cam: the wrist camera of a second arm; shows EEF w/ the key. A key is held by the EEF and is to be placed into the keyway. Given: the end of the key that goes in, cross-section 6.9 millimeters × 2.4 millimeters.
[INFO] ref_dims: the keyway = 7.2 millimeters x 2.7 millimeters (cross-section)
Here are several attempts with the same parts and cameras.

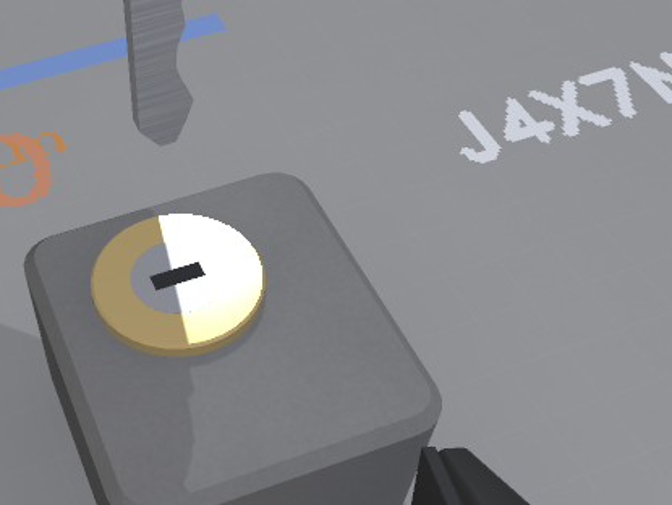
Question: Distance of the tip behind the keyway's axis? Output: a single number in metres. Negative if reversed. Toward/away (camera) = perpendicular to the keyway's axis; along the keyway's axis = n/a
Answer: +0.0056
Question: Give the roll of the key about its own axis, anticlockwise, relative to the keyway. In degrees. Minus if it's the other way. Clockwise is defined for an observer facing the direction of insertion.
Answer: 0
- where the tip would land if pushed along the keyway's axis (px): (169, 245)

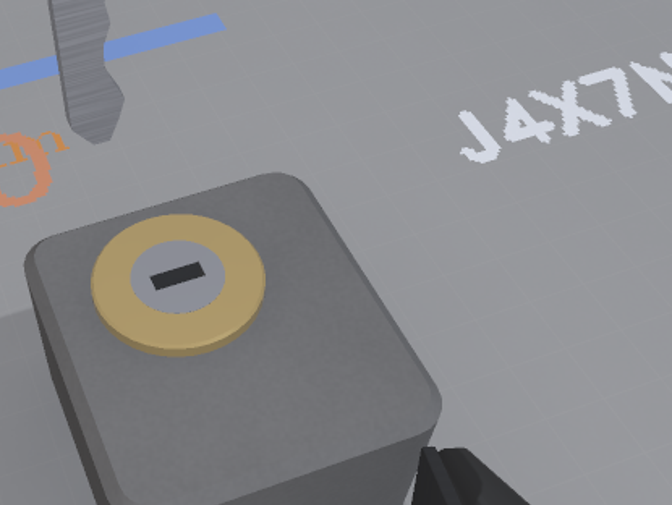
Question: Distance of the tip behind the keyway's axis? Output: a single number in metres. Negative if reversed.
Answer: +0.0071
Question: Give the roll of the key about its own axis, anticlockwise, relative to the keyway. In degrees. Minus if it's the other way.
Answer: 0
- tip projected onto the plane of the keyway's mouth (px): (112, 242)

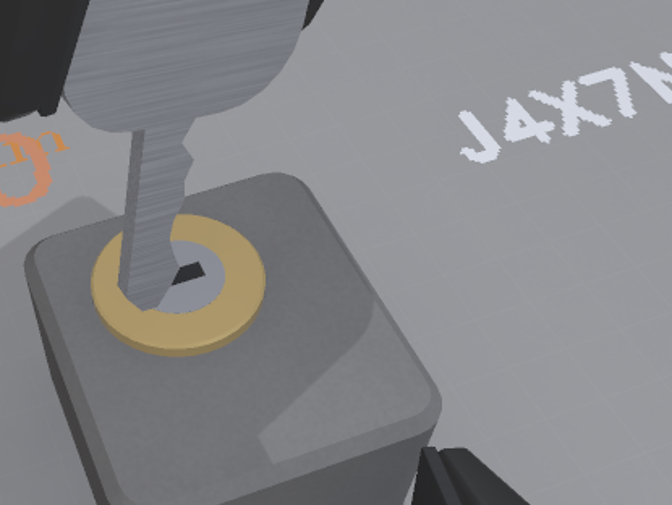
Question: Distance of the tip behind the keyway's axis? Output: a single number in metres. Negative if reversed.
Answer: -0.0108
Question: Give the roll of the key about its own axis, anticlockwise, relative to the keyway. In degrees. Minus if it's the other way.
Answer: +8
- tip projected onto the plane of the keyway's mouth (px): (148, 342)

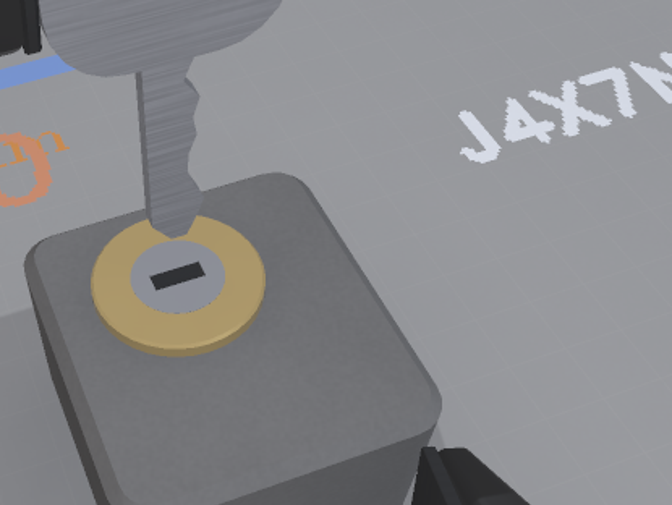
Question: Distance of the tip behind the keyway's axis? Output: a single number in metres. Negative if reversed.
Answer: 0.0000
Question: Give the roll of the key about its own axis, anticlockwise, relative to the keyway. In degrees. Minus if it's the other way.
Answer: 0
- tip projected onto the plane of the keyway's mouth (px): (177, 276)

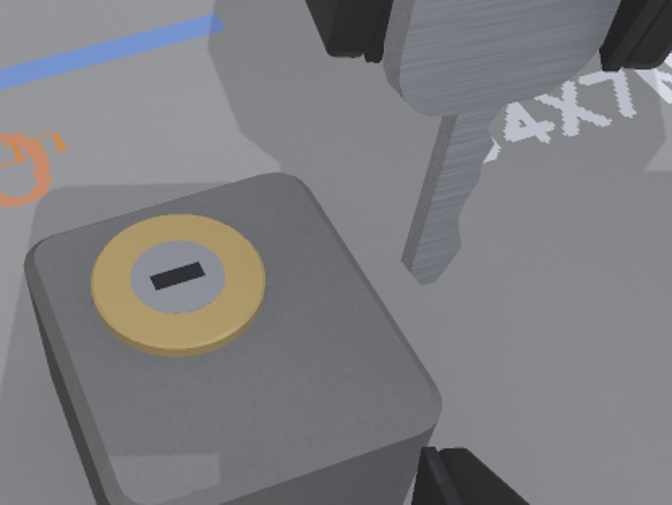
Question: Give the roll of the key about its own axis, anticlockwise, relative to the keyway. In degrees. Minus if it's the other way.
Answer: 0
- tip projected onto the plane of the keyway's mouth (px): (421, 283)

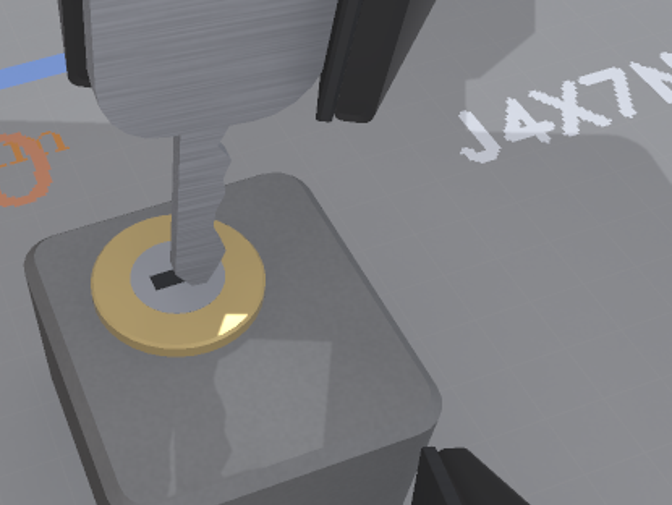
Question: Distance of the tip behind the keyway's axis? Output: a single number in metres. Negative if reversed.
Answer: -0.0006
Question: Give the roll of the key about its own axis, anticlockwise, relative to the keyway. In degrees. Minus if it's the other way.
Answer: -3
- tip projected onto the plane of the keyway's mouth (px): (196, 278)

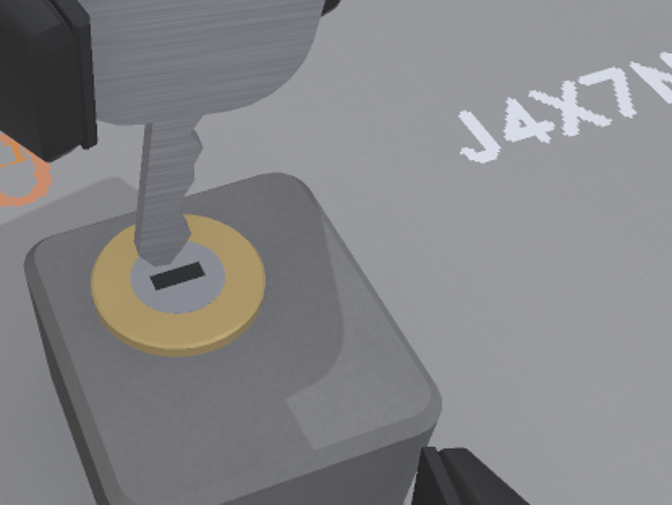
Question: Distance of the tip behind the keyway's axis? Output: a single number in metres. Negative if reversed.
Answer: +0.0001
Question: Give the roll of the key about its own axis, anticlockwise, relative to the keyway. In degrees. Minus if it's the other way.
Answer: -3
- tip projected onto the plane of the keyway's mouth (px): (161, 276)
